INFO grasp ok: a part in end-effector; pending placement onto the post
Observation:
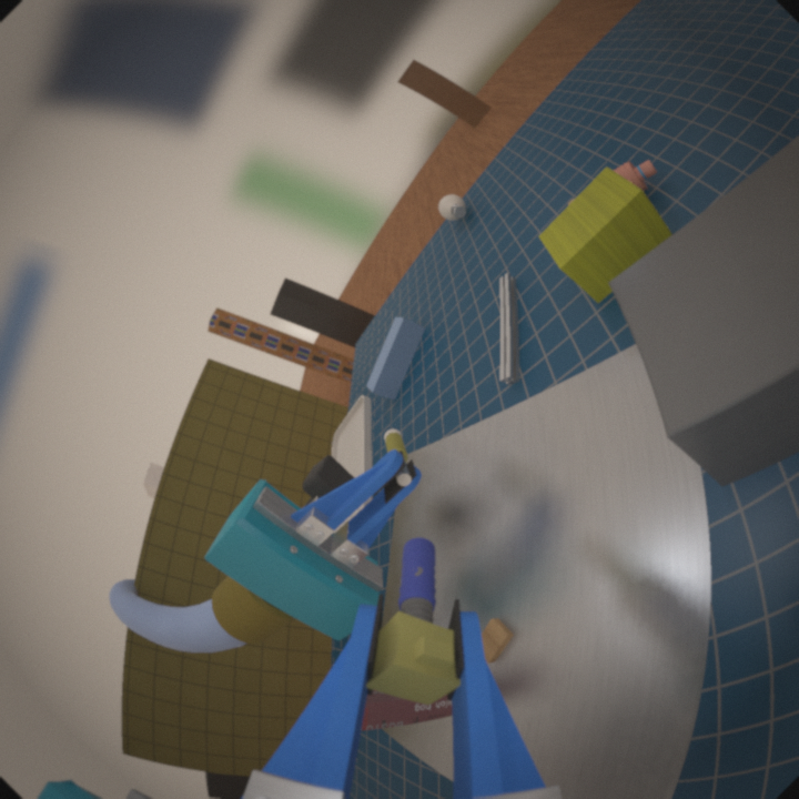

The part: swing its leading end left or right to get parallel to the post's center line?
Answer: Left
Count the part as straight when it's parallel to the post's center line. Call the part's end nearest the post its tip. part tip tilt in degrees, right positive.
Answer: 10.1
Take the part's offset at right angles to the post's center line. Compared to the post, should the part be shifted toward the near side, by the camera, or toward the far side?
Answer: Toward the near side, 3.0 mm.
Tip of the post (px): [404, 479]
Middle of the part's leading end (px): [419, 549]
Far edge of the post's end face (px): [405, 485]
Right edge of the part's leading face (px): [435, 547]
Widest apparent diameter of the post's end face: 14 px
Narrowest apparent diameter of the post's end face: 12 px
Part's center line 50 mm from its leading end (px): [414, 655]
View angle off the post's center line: 26.3 deg
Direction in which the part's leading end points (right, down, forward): [0.07, -0.23, 0.97]
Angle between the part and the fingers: 0.0 deg
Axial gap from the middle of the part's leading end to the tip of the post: 57.6 mm
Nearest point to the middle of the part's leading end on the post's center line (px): [421, 542]
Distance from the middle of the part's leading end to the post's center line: 3.4 mm
